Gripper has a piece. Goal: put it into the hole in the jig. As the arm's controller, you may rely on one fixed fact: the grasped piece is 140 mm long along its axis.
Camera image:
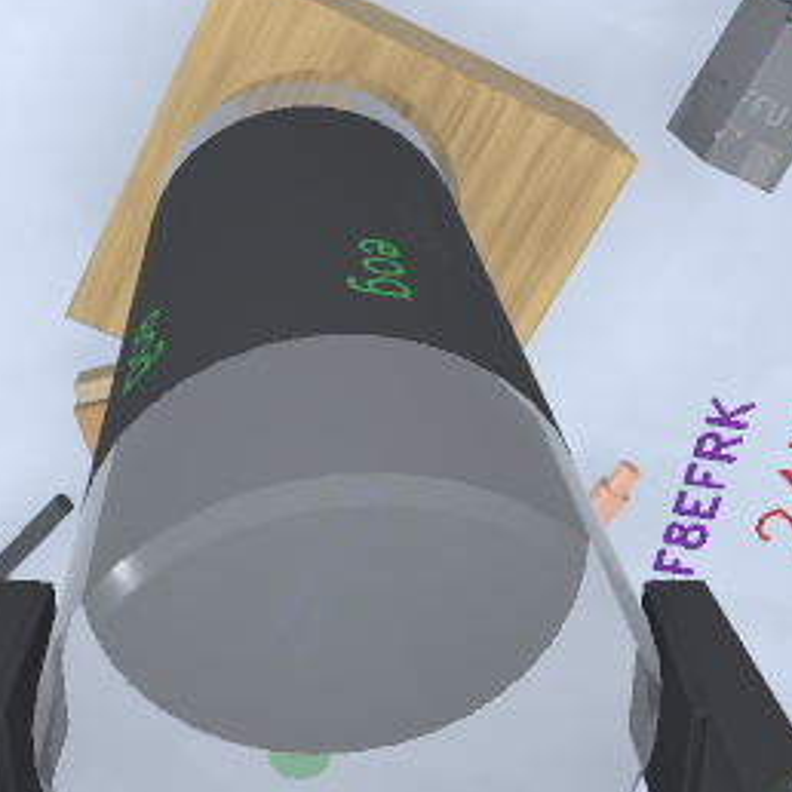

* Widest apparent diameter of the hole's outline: 290 px
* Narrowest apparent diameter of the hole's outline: 269 px
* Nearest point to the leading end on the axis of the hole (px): (315, 213)
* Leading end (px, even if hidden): (302, 216)
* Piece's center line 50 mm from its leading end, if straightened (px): (300, 319)
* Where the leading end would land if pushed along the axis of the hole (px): (302, 214)
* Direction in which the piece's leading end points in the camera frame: [-0.08, -0.35, 0.94]
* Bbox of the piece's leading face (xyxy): [167, 87, 434, 335]
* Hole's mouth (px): (315, 211)
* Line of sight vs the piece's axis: 23°
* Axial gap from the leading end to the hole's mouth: 1.6 mm

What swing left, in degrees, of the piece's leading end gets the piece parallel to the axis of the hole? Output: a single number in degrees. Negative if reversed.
-3

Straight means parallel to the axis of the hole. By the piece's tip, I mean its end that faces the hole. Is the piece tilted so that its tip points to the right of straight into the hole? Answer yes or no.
no
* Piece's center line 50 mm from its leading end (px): (313, 323)

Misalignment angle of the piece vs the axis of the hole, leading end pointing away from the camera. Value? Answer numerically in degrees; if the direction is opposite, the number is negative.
-1
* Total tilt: 3°
